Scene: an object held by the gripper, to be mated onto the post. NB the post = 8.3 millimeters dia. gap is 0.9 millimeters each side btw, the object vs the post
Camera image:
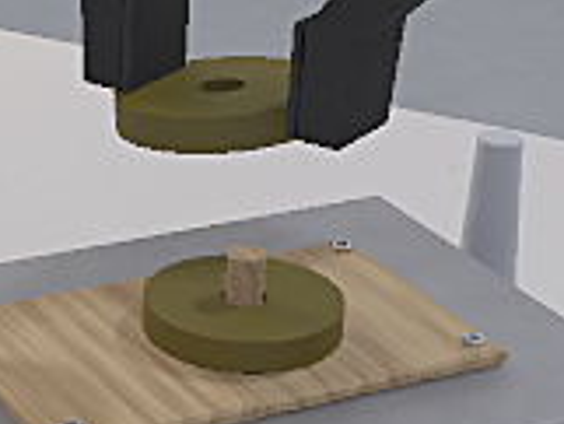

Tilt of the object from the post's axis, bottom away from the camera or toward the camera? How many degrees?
4° toward

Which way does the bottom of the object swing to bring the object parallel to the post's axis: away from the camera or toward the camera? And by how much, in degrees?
4° away

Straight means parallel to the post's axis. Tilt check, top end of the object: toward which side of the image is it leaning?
Left

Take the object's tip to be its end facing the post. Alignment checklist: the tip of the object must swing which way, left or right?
left

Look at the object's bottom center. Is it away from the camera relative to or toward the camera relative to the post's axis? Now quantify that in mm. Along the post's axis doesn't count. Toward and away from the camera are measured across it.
13.5 mm toward

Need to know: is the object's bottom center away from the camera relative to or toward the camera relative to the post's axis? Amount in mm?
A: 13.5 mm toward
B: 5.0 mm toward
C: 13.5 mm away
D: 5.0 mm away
A

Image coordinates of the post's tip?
(247, 253)

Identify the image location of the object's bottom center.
(223, 121)

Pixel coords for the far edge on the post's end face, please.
(247, 245)

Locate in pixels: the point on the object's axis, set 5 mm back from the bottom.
(221, 98)

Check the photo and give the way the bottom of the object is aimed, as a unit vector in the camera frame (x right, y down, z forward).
[0.07, 0.95, 0.31]

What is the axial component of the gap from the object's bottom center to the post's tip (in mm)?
35.4

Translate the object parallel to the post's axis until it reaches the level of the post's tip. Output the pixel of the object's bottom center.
(214, 277)

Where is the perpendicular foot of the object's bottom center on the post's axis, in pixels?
(257, 100)
